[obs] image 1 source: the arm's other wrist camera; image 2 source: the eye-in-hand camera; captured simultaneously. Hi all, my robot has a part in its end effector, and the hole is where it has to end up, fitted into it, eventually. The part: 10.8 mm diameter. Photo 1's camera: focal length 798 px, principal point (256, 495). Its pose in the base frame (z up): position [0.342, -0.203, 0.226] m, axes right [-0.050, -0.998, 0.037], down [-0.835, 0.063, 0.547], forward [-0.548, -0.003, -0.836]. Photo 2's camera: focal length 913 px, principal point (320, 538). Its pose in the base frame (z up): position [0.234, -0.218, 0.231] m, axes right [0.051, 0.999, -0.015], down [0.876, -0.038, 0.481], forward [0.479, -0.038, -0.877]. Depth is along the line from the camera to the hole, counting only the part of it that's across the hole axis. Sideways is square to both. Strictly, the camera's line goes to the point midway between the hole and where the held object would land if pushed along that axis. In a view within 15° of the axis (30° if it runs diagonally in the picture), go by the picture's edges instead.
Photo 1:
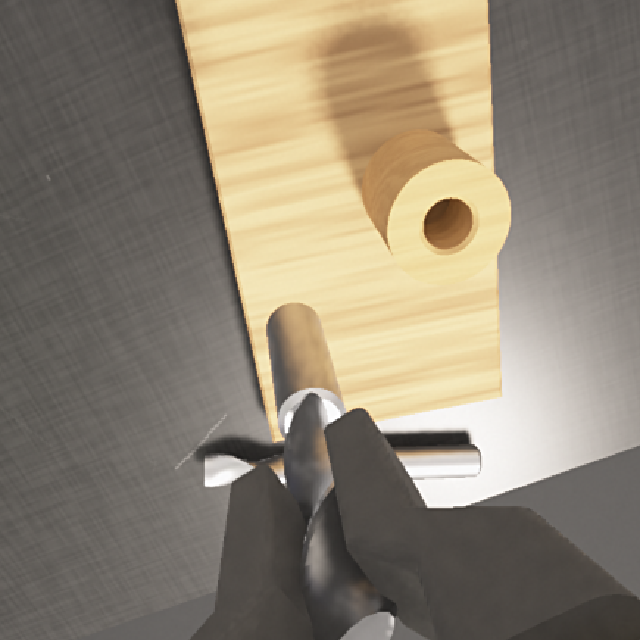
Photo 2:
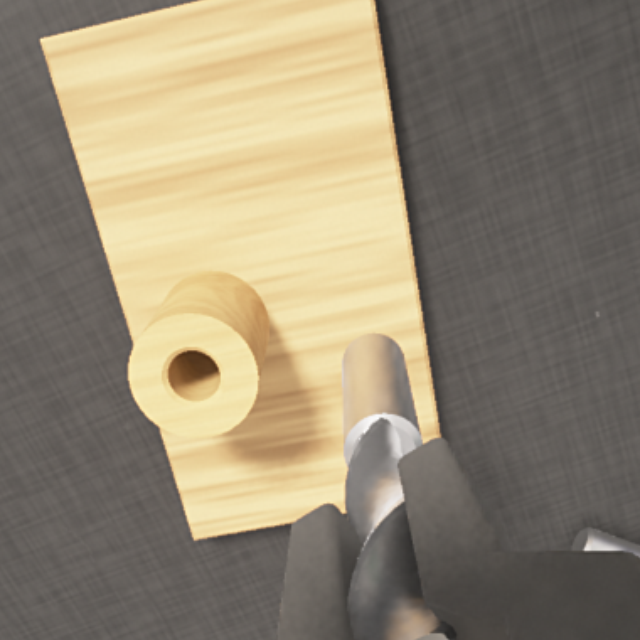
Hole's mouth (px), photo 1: (449, 225)
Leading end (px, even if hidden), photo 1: (293, 327)
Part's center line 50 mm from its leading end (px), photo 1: (319, 456)
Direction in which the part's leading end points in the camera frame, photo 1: [-0.04, -0.55, 0.84]
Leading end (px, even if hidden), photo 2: (373, 362)
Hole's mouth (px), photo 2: (193, 377)
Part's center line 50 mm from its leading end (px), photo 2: (387, 487)
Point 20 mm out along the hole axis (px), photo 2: (178, 412)
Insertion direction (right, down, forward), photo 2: [0.02, -0.48, 0.88]
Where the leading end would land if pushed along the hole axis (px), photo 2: (368, 319)
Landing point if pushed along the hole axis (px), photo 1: (284, 282)
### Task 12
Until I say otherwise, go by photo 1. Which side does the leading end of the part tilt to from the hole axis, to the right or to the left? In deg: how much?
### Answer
0.0 degrees
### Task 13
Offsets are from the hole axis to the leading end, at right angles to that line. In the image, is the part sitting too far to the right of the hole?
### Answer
No
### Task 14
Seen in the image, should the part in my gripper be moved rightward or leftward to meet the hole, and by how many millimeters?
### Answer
Rightward, 36.8 mm
